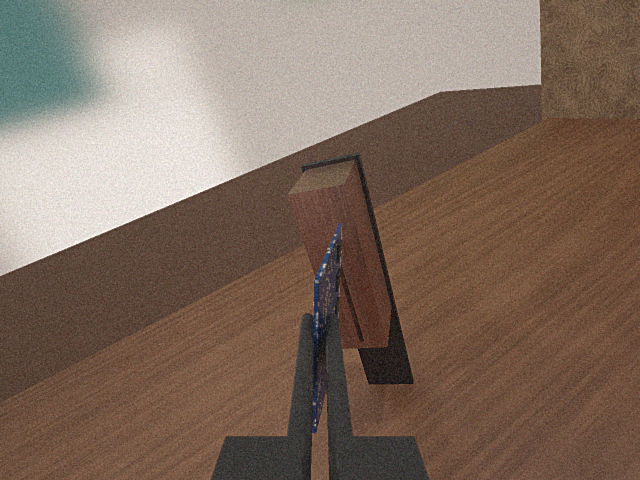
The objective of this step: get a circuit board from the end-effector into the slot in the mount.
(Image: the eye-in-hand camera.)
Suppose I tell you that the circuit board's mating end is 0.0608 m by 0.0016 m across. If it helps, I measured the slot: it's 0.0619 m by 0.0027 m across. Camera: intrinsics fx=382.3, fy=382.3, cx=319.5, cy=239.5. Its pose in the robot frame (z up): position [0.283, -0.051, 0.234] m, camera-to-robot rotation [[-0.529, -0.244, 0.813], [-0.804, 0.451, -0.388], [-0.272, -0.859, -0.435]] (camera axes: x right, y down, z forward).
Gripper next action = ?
Tilt the circuit board's tail end 11° to the far side, pivoting on its leading end. Twist it 15° counterclockwise, as seen from its tail end. Shift the circuit board 7.2 mm right and 17.9 mm to the far side. Then slide it straight in.
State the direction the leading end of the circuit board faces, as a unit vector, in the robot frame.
[0.74, -0.65, -0.17]
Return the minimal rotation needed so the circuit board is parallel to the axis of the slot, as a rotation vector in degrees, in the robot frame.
[-7, -7, -6]
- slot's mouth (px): (349, 298)
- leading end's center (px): (338, 283)
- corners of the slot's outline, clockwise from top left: (331, 249), (336, 249), (364, 341), (359, 341)
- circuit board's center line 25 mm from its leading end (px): (330, 309)
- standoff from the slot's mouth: 12.6 mm
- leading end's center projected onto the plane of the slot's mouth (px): (342, 268)
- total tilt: 11°
